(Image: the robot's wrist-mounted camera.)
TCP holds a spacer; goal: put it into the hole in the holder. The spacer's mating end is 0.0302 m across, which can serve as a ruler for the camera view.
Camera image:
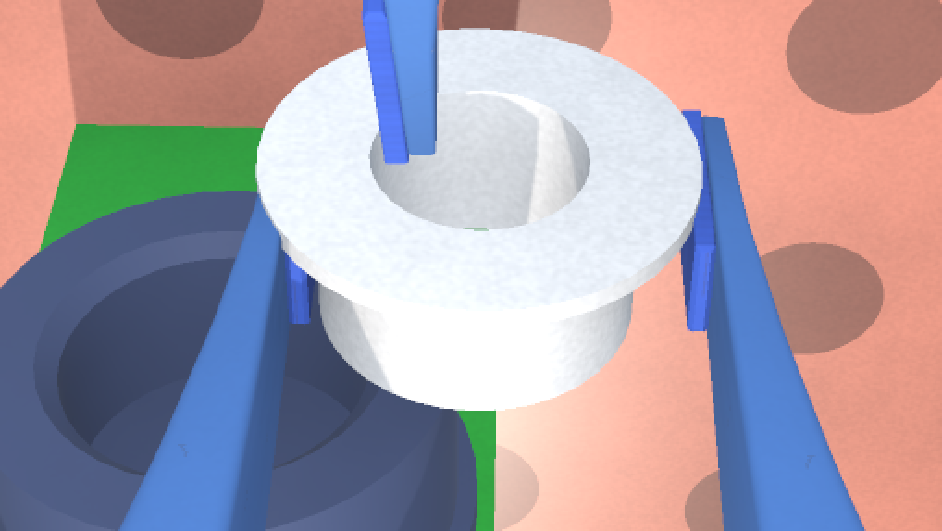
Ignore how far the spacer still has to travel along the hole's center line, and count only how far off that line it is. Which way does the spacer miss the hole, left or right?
right
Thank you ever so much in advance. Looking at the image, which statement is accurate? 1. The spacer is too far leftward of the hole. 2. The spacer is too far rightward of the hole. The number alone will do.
2
